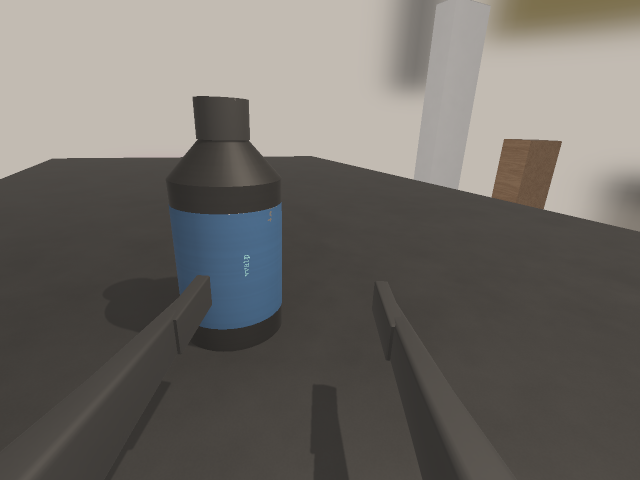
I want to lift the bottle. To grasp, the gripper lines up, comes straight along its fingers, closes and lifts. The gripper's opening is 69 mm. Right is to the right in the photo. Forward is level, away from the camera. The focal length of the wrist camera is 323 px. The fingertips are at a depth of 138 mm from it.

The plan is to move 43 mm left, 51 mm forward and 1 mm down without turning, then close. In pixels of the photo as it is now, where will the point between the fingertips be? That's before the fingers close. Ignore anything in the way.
(224, 248)

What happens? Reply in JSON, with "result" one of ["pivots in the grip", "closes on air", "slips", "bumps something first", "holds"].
{"result": "holds"}

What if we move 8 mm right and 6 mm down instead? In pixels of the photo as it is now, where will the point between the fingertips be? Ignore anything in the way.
(310, 305)

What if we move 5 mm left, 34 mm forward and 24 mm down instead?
(288, 300)

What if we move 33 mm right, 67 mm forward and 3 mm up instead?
(354, 237)

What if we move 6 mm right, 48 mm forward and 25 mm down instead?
(309, 291)
